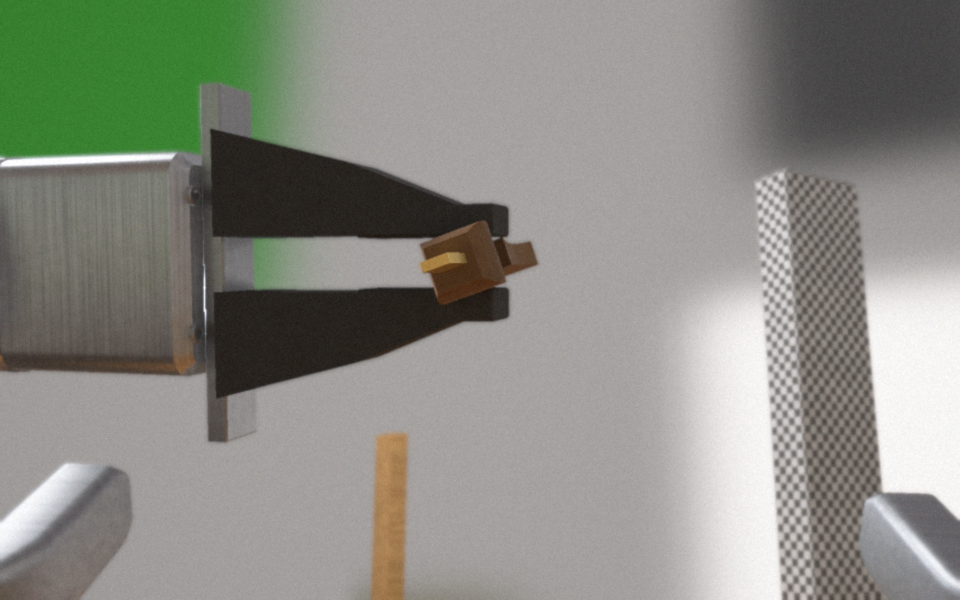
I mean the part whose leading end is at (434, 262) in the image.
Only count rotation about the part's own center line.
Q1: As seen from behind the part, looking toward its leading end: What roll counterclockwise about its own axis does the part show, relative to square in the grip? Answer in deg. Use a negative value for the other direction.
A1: -18.9

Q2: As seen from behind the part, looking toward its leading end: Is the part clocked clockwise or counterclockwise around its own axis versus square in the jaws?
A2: clockwise

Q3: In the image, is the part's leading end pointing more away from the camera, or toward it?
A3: toward

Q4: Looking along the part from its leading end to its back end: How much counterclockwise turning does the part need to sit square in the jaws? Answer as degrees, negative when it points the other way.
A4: -18.9
